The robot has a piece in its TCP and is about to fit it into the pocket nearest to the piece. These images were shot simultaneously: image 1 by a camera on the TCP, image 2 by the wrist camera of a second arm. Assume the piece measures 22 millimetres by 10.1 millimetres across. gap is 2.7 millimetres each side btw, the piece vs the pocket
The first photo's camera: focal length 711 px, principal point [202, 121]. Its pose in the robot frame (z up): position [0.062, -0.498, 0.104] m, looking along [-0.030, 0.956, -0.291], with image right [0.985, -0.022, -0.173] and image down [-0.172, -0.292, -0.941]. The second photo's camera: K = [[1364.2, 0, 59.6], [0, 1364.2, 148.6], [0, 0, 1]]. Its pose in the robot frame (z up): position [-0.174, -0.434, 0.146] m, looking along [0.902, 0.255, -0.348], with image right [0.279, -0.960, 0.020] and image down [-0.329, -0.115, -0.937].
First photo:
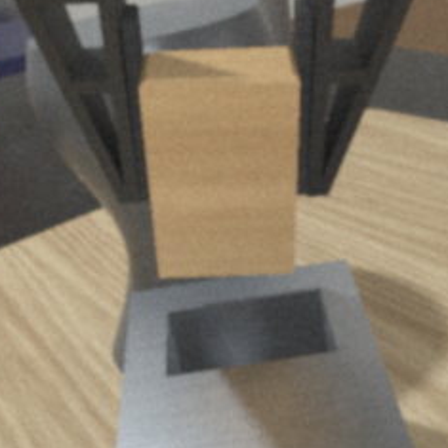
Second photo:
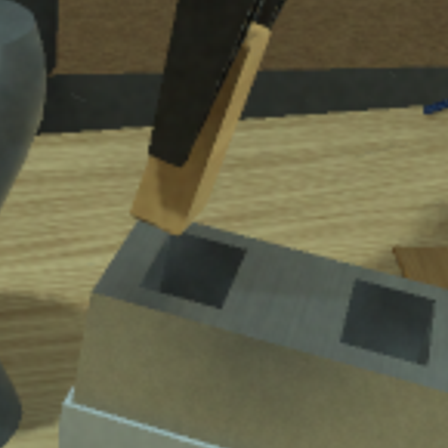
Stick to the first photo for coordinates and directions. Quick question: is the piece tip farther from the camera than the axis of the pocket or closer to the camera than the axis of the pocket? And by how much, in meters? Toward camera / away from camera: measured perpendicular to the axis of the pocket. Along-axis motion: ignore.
farther, 0.0070 m
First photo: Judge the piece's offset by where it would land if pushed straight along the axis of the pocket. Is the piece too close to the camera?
No.
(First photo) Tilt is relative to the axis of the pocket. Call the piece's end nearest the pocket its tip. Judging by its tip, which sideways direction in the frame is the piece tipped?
Left
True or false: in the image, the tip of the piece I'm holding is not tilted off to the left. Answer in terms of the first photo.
False
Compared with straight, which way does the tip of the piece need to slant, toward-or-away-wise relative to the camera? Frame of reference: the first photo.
Toward the camera
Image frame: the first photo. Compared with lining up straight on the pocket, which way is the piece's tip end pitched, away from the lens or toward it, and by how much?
Away from the lens, 8°
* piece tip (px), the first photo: [225, 258]
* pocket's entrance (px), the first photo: [246, 330]
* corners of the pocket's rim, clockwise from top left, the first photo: [166, 312], [319, 288], [337, 351], [165, 377]
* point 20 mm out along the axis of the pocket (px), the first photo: [228, 231]
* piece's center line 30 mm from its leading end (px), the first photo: [220, 107]
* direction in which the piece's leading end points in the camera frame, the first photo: [0.05, 0.84, 0.53]
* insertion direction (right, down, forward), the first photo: [0.17, 0.89, 0.42]
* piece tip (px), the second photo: [167, 213]
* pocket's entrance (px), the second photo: [195, 267]
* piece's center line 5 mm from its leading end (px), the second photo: [176, 189]
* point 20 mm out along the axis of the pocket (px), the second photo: [215, 171]
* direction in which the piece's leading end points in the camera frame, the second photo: [-0.30, 0.91, 0.30]
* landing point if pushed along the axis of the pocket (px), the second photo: [158, 260]
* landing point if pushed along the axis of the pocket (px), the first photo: [234, 304]
